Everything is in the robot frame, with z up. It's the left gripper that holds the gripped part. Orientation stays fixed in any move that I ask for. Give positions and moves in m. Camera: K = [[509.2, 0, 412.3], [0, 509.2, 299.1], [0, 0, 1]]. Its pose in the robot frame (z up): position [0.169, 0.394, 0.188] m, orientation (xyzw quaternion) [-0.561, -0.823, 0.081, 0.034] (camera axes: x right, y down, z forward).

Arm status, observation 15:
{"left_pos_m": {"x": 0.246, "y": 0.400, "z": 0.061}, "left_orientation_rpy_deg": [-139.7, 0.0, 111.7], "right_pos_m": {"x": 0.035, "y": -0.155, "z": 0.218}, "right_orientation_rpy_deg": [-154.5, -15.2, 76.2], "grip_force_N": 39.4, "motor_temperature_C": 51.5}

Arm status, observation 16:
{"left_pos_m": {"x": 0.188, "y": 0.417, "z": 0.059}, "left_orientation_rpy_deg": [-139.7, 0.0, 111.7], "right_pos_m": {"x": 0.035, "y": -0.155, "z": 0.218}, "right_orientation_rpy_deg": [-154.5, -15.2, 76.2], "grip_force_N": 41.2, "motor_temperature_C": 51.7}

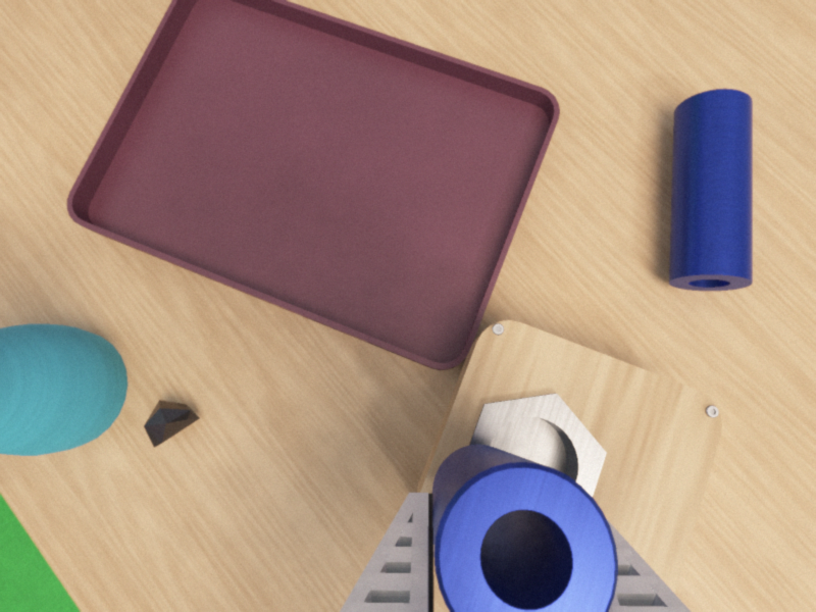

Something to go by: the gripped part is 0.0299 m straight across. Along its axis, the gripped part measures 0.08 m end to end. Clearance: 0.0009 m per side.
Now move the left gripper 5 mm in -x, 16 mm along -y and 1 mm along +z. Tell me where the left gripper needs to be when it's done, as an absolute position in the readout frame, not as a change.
{"x": 0.183, "y": 0.401, "z": 0.060}
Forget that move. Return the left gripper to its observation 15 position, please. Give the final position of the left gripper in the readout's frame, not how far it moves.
{"x": 0.246, "y": 0.400, "z": 0.061}
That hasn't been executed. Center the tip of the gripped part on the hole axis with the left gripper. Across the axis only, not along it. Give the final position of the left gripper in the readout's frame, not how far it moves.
{"x": 0.174, "y": 0.433, "z": 0.059}
